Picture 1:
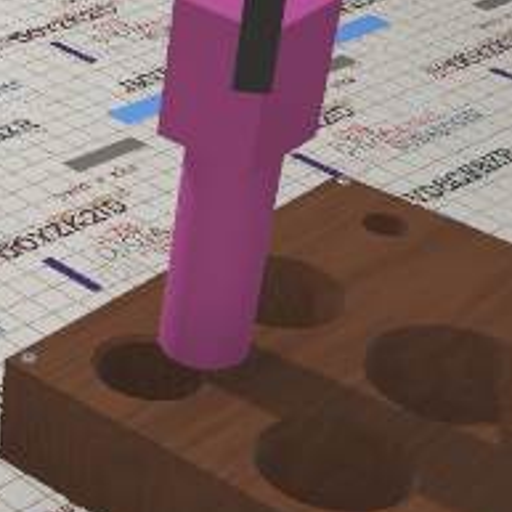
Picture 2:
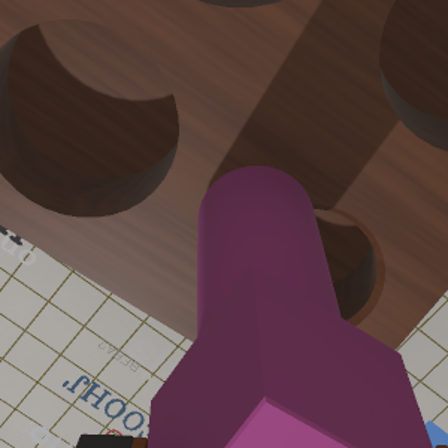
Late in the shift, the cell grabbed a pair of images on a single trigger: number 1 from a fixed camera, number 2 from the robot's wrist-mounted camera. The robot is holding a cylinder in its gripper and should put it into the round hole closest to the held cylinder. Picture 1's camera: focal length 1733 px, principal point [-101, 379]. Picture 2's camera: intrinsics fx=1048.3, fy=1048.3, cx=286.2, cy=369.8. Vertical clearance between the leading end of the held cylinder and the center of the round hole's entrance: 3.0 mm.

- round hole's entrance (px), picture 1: [151, 366]
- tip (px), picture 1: [203, 341]
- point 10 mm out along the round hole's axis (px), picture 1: [154, 340]
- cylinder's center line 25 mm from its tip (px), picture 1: [213, 278]
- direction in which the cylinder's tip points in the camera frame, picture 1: [-0.01, 0.77, 0.63]
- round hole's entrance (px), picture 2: [310, 274]
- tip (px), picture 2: [256, 221]
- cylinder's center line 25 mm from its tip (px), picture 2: [261, 262]
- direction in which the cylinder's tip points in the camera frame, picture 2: [-0.07, -0.50, 0.87]
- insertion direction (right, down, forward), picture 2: [0.02, -0.50, 0.87]
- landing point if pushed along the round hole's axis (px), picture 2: [256, 217]
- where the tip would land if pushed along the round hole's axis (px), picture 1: [202, 349]
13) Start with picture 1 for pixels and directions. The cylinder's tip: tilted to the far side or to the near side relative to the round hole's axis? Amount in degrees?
5° to the far side
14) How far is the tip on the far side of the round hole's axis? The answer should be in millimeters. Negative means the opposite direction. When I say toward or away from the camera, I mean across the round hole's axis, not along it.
+14.2
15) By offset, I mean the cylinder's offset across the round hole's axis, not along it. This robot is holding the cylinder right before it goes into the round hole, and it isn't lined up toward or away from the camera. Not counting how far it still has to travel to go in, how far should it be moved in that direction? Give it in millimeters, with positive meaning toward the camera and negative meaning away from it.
+14.2 mm
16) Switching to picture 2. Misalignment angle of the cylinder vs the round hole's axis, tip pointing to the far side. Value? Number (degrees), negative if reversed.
0
